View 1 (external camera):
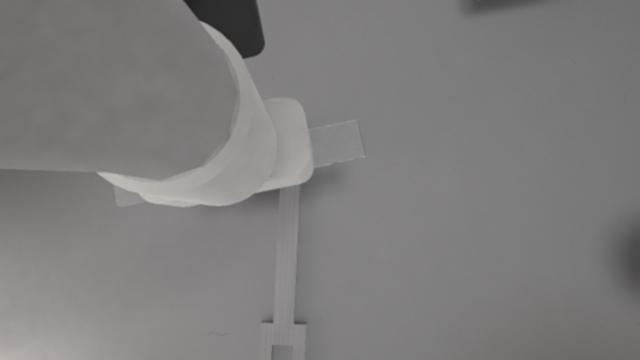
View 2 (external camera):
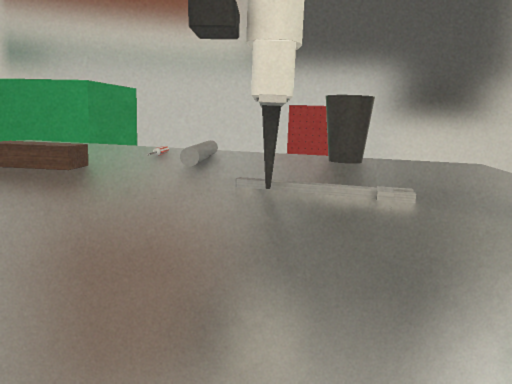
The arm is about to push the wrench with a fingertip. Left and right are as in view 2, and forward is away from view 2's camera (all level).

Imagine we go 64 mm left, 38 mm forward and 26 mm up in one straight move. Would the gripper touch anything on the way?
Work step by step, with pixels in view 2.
Path of the gripper's tip: [267, 188] to [205, 154]
Height above the table: 4 mm to 31 mm
Nothing is in the way.
Answer: No
